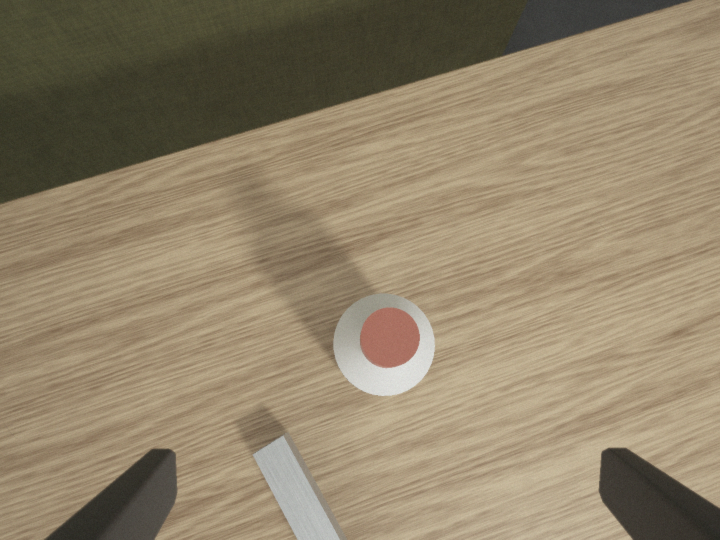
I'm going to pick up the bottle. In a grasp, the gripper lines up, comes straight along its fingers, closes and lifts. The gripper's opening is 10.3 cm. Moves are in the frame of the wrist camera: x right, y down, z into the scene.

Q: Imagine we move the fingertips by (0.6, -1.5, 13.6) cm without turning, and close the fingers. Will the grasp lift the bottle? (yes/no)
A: yes
